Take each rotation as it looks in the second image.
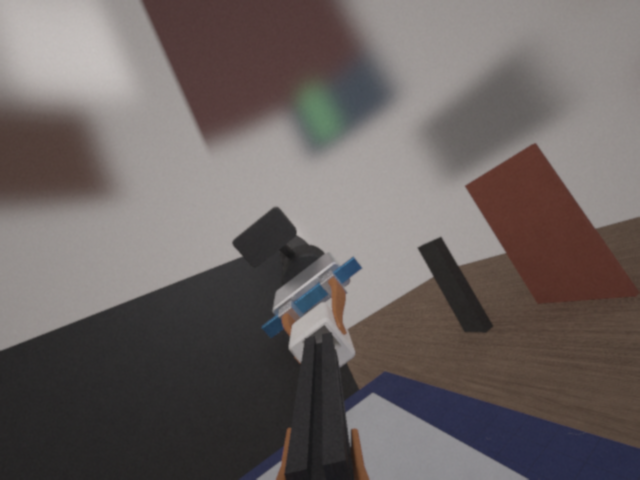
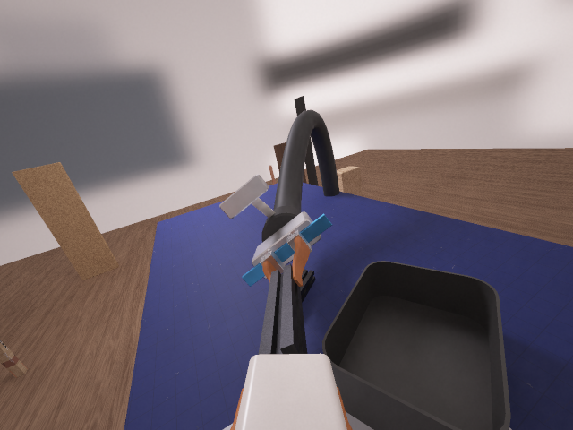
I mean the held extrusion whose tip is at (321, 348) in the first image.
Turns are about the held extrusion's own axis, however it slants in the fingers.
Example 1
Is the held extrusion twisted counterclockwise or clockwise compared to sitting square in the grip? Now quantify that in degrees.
clockwise, 13°

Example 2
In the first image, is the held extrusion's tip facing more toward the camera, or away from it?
away
